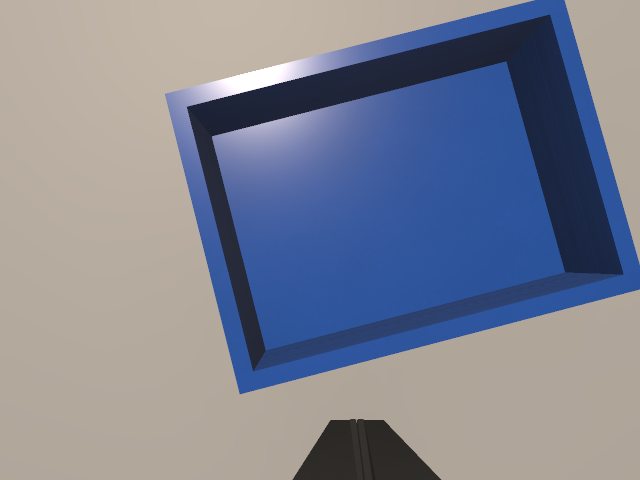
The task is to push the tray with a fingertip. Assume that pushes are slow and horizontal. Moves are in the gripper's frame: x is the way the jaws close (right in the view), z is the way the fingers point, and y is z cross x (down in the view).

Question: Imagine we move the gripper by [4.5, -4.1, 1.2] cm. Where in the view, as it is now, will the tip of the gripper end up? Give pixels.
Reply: [525, 264]

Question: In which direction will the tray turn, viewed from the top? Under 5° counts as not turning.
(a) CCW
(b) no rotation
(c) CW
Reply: a
